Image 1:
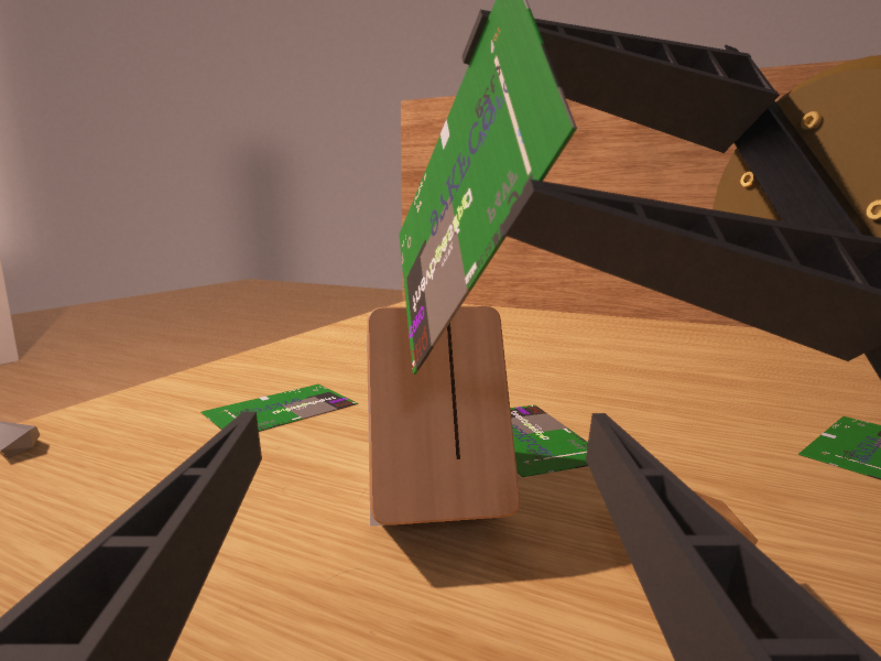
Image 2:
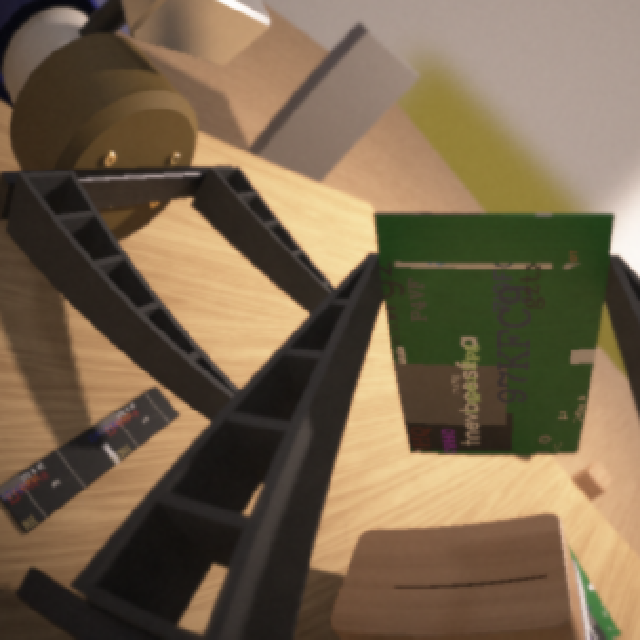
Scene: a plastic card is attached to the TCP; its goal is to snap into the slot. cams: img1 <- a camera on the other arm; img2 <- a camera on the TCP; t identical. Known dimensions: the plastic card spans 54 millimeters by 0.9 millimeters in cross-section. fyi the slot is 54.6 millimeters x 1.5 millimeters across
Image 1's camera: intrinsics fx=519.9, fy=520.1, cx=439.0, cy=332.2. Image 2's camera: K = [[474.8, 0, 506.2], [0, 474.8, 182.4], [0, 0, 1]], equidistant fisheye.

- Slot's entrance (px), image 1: (453, 387)
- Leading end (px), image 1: (406, 298)
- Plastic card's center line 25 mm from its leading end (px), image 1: (432, 247)
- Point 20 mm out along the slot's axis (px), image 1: (461, 374)
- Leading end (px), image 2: (493, 455)
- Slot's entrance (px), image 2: (467, 584)
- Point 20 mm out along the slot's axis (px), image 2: (451, 552)
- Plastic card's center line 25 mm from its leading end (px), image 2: (493, 405)
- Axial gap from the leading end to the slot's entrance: 45 mm
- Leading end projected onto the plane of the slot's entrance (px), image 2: (521, 539)
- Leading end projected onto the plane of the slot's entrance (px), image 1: (400, 342)
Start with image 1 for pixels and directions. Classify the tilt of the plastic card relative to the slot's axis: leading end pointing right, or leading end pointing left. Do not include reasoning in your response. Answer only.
Left
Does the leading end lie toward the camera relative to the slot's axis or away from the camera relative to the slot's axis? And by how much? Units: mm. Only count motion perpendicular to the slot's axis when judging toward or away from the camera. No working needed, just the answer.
Away, 11 mm
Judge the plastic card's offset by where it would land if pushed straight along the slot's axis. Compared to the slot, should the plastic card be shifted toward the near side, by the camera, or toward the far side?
Toward the near side, 11 mm.
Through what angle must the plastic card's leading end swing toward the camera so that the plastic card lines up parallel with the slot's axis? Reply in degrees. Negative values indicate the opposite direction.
-18
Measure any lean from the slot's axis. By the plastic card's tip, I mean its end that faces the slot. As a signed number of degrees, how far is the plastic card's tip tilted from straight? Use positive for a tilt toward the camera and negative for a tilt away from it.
+18°
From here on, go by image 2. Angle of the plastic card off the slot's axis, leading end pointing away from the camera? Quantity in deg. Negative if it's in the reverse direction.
+18
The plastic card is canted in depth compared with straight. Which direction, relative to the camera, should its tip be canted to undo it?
Toward the camera
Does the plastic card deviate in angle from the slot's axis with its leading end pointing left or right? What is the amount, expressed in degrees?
Left, 8°
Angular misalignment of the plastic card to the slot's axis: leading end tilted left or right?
Left
